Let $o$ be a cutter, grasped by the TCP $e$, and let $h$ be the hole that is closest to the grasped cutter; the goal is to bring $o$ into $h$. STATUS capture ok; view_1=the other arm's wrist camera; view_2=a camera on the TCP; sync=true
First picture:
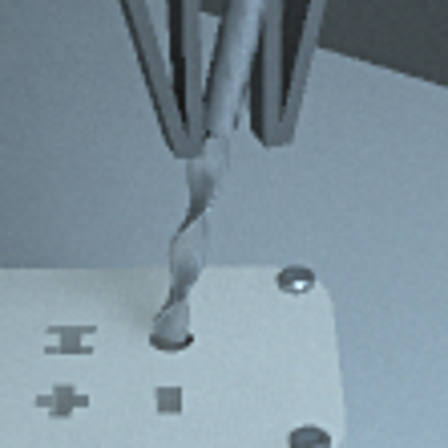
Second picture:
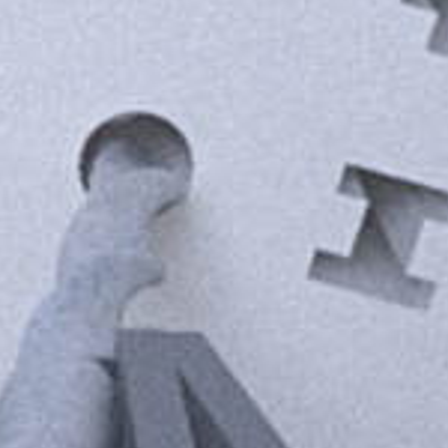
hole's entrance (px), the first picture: (171, 339)
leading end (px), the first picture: (168, 335)
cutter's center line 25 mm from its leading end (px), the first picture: (200, 194)
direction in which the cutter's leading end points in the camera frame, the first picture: [-0.21, 0.85, 0.49]
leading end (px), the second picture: (143, 172)
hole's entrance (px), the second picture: (135, 165)
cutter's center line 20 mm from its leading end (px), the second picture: (104, 287)
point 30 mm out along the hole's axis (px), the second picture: (201, 403)
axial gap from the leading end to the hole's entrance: 0.8 mm
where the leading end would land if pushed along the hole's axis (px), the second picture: (142, 167)
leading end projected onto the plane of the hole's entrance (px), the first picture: (168, 339)
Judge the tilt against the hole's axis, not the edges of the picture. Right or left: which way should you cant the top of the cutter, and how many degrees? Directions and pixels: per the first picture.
Left, 12.4 degrees
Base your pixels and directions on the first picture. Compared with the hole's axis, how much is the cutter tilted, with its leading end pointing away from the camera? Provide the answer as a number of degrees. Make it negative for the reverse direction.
1.4
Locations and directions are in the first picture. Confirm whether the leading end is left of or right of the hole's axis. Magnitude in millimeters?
0.4 mm left
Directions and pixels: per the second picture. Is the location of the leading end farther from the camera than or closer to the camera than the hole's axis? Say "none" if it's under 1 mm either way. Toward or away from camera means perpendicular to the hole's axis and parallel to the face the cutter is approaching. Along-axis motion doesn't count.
none
